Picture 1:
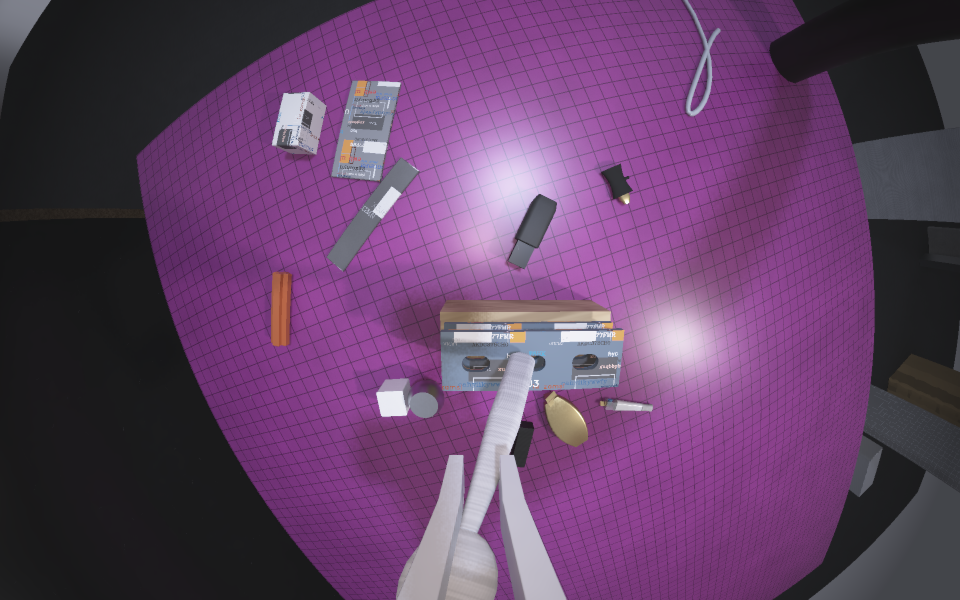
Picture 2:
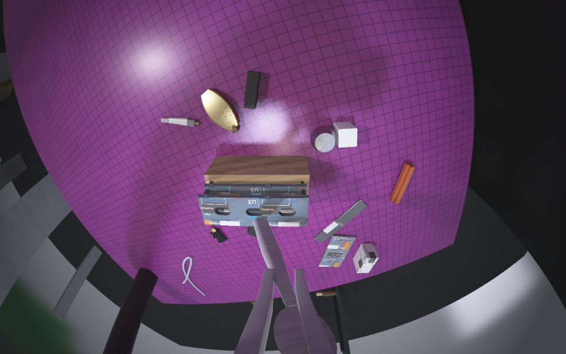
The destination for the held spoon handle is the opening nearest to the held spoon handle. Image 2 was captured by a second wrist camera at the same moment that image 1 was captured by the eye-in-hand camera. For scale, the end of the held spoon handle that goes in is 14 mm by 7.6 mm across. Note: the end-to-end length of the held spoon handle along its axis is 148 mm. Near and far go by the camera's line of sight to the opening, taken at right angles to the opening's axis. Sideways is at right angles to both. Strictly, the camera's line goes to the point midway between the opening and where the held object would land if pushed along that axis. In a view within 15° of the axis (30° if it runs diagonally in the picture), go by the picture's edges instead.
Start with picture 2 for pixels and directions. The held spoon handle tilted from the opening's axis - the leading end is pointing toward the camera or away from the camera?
away
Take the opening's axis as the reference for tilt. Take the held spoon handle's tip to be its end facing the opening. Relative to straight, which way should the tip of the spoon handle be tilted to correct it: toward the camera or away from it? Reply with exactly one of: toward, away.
toward
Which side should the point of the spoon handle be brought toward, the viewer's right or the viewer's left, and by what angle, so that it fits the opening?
The viewer's right, 11.5°
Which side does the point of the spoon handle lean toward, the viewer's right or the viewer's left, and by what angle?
The viewer's left, 11.5°
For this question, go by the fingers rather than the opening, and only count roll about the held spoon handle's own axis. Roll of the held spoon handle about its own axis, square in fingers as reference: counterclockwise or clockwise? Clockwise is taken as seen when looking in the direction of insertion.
clockwise
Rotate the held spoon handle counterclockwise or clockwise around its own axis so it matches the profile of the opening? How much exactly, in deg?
9.5 degrees counterclockwise
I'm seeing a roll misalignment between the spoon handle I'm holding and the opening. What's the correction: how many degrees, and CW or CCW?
9.5° CCW
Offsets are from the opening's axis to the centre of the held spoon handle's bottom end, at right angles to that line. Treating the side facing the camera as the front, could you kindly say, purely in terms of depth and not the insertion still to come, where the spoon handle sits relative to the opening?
Behind it
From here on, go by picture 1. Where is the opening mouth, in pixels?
[531, 363]
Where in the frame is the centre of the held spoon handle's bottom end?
[523, 356]
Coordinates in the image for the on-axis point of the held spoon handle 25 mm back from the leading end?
[515, 383]
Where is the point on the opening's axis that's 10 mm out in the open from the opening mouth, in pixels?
[534, 369]
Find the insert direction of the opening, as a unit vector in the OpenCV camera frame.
[0.00, -0.16, 0.99]
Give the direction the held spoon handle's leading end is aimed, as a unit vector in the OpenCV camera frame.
[0.25, -0.40, 0.88]
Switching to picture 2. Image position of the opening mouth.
[254, 212]
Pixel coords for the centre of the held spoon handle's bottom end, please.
[259, 219]
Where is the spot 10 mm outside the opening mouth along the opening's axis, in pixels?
[252, 219]
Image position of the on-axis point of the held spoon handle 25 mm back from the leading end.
[264, 232]
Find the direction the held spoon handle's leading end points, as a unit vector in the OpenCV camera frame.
[-0.25, -0.25, 0.93]
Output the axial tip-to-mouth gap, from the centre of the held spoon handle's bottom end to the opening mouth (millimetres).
4.5
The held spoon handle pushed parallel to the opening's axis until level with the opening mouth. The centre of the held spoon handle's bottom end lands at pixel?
[260, 216]
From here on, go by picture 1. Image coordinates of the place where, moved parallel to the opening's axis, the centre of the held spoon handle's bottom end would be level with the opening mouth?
[522, 353]
